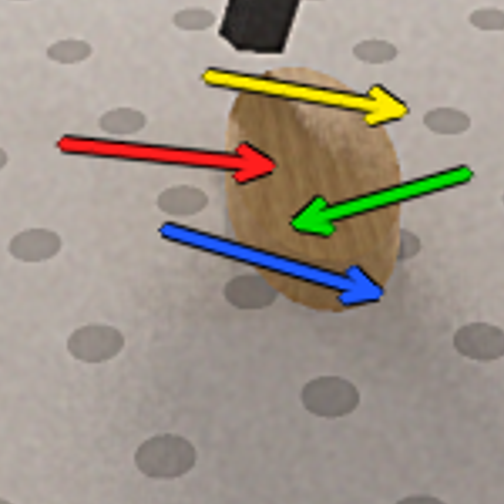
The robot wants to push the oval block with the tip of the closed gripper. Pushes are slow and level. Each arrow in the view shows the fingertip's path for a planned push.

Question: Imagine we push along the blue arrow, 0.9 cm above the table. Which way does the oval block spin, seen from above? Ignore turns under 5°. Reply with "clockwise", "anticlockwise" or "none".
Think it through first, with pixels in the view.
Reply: The push goes from (166, 230) to (374, 292).
In the view, it goes mostly right.
The center of mass is at (311, 180).
The push's line passes below the center of mass.
Pushing right, below the center of mass, turns it counterclockwise.
Answer: anticlockwise
